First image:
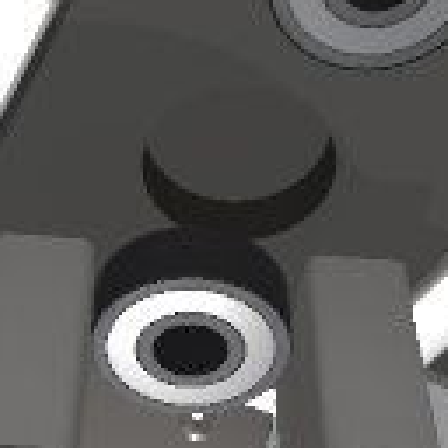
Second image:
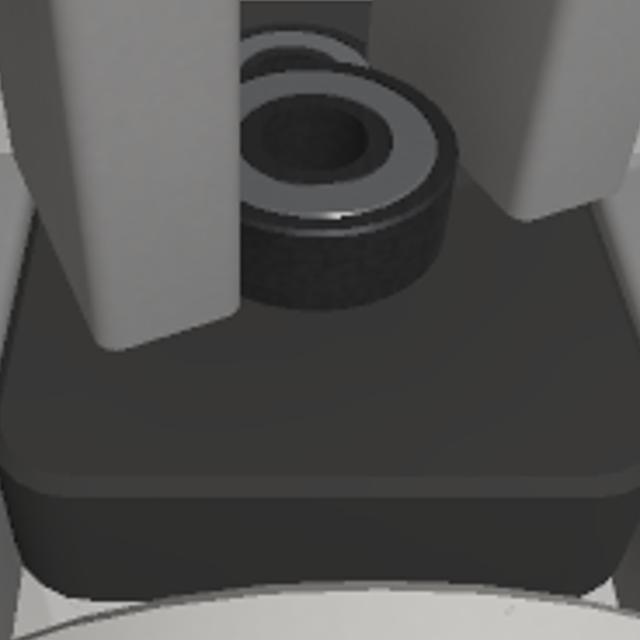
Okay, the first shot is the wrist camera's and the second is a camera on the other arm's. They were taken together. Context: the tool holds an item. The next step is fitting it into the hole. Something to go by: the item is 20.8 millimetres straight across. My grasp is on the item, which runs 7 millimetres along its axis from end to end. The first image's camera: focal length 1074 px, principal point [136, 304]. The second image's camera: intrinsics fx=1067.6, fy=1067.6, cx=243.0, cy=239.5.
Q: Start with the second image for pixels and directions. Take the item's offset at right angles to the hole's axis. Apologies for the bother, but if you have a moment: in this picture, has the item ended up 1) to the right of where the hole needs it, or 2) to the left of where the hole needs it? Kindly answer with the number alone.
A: 1
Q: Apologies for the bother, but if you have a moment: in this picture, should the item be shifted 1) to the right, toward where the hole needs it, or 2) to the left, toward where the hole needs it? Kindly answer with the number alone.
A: 2
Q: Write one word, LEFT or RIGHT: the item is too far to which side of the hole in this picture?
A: RIGHT
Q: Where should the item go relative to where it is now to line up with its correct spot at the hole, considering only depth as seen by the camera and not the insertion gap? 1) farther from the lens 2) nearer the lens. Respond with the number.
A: 1
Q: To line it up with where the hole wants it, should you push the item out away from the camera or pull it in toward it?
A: Push out
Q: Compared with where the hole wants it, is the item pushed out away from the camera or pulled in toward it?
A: Pulled in
